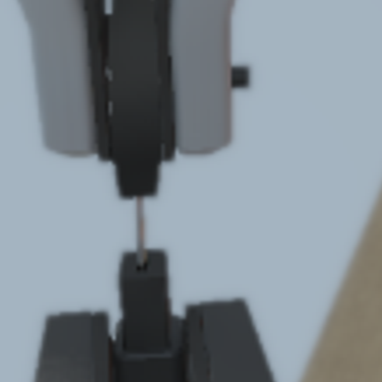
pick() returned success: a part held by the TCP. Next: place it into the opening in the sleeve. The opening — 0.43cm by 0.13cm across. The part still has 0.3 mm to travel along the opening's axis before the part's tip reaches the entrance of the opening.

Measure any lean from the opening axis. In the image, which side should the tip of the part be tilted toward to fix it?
Right

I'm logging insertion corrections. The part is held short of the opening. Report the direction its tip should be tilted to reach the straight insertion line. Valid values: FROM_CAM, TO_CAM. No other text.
FROM_CAM

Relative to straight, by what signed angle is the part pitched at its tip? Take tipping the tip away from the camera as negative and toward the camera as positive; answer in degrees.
+7°

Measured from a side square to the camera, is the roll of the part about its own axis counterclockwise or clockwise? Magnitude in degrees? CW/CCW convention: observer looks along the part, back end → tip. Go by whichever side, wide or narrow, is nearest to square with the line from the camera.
Hard to tell from this view: probably between 40 deg clockwise and 10 deg counterclockwise. I'd look again from closer, or from another side.

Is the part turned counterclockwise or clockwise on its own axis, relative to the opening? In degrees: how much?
Can't tell exactly from this view: probably between 16 deg clockwise and 34 deg counterclockwise. A closer look or another angle would help.

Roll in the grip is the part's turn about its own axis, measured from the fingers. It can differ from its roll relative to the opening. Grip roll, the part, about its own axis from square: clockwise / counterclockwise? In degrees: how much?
Unclear from this view: somewhere between 21 deg clockwise and 29 deg counterclockwise. A closer look or another angle would help.

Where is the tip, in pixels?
(141, 260)

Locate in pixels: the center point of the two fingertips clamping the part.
(139, 137)

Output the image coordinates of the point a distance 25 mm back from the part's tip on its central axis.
(135, 42)

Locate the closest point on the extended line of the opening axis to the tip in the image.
(142, 261)

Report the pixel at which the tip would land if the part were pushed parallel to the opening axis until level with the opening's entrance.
(141, 263)
